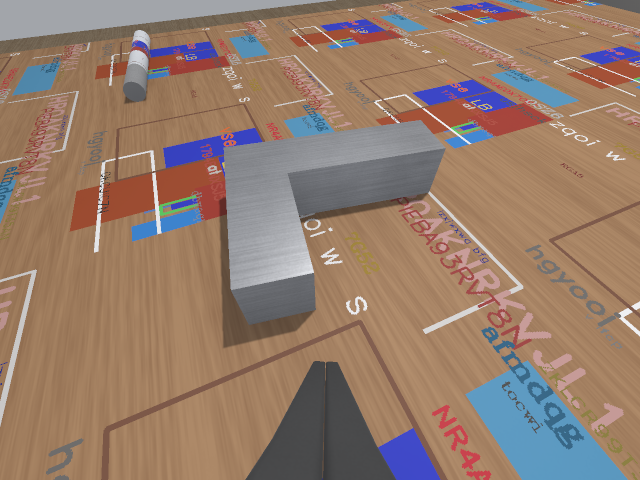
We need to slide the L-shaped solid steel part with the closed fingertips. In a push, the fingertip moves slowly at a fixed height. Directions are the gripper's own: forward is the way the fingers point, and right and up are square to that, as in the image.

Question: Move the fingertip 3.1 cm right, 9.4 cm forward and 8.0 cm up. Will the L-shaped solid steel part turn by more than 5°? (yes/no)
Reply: yes

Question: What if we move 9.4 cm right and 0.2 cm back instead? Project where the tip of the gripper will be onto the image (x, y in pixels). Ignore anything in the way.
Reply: (602, 391)

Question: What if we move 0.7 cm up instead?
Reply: (325, 357)
